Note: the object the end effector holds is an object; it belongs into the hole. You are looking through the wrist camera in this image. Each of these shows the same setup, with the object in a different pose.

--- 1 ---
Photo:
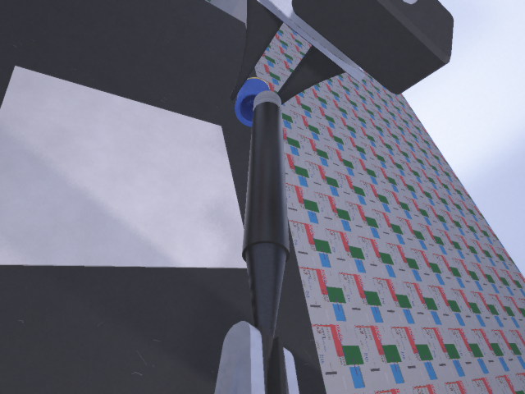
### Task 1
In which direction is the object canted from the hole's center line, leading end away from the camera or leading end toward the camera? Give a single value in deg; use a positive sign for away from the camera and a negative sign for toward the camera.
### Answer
-10.6
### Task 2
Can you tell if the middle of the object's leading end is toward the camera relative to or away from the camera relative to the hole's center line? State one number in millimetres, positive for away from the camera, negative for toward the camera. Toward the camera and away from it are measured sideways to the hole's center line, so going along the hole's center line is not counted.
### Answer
-6.6
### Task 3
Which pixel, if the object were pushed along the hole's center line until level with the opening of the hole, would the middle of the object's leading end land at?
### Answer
[267, 98]

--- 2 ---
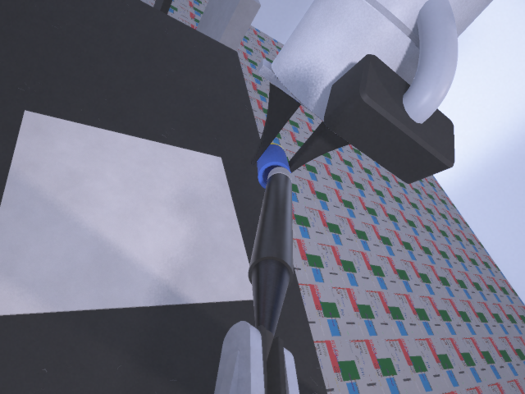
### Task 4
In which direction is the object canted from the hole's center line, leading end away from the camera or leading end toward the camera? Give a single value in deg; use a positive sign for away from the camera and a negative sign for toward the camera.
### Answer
10.2
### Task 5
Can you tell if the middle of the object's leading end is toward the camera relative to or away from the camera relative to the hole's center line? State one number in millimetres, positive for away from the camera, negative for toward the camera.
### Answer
-1.8
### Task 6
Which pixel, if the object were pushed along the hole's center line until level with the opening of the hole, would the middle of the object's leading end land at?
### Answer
[278, 173]

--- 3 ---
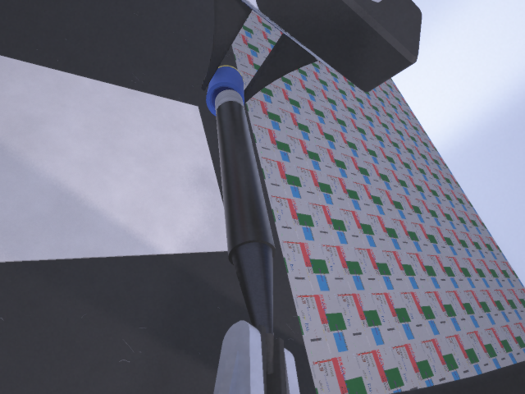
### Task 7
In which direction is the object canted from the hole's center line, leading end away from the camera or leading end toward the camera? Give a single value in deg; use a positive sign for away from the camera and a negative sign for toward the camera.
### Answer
-5.6
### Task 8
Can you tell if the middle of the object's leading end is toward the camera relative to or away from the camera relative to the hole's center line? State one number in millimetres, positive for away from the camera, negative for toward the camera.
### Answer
-2.6
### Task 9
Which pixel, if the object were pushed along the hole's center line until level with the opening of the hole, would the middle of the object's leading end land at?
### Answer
[229, 97]

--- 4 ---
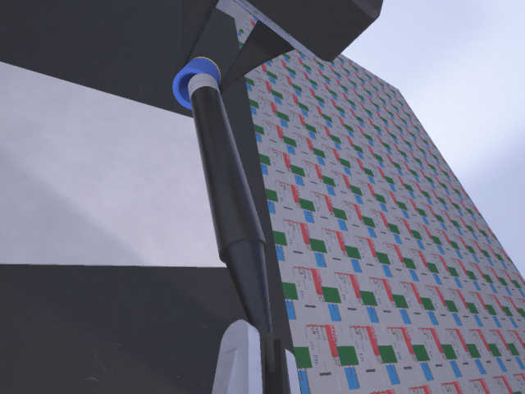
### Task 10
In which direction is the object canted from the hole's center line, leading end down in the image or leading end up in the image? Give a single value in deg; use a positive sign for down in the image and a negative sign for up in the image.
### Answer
-15.2
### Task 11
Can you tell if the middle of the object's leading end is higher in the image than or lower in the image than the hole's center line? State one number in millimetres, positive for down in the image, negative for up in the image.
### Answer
-2.4
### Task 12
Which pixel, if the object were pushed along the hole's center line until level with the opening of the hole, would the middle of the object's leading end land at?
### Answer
[203, 85]

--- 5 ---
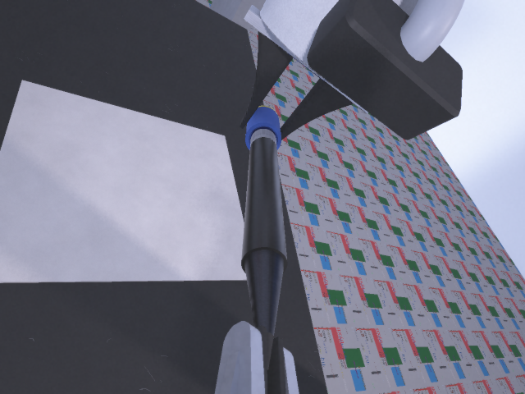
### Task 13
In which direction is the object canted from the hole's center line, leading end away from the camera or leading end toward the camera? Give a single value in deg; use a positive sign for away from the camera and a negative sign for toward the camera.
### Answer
0.0
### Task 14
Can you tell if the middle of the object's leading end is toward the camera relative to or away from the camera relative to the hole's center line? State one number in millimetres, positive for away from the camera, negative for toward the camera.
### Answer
0.0
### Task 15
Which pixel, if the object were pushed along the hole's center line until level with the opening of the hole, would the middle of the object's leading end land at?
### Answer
[263, 140]

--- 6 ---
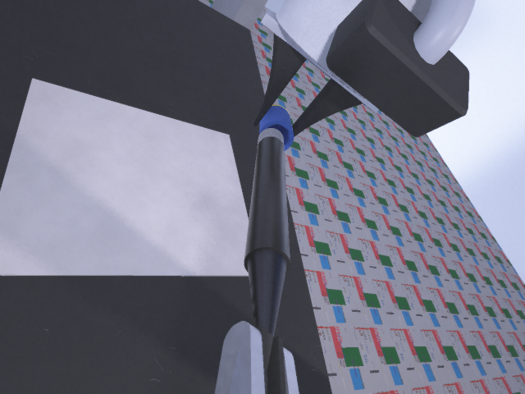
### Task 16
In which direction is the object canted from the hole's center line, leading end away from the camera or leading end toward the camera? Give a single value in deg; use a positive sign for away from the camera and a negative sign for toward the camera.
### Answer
0.0
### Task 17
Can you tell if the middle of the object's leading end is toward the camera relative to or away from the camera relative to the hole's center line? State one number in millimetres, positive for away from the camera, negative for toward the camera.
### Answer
-3.0
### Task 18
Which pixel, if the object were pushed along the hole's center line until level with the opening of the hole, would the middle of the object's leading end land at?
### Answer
[270, 133]

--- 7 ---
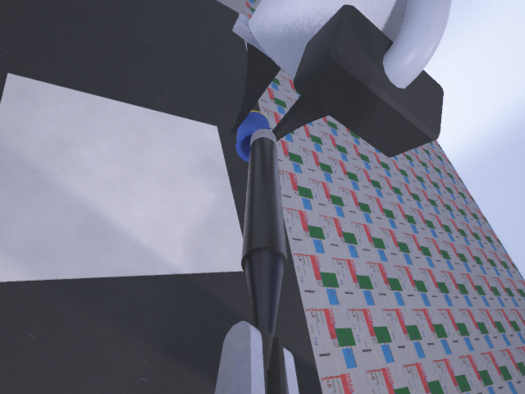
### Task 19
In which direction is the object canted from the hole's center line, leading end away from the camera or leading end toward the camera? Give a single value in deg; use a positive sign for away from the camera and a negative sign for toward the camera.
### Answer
3.2
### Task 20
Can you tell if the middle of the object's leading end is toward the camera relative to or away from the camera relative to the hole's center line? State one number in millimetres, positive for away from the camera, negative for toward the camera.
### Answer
-5.2
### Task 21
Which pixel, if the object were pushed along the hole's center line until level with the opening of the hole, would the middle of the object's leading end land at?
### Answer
[263, 139]

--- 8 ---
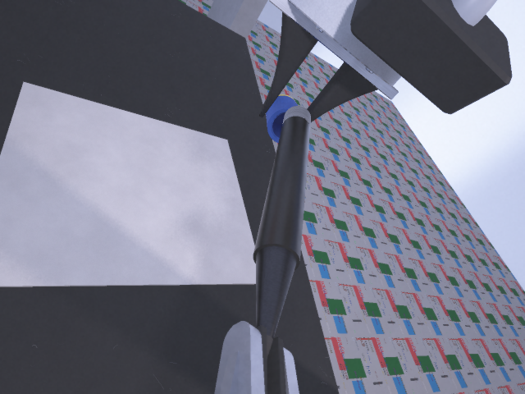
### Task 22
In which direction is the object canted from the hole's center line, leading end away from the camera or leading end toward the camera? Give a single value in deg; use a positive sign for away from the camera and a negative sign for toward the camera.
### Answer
-4.9
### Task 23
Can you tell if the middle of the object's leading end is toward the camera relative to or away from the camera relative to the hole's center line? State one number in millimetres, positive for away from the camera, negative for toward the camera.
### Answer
-3.5
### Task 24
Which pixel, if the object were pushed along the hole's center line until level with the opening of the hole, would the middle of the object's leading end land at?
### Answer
[297, 117]
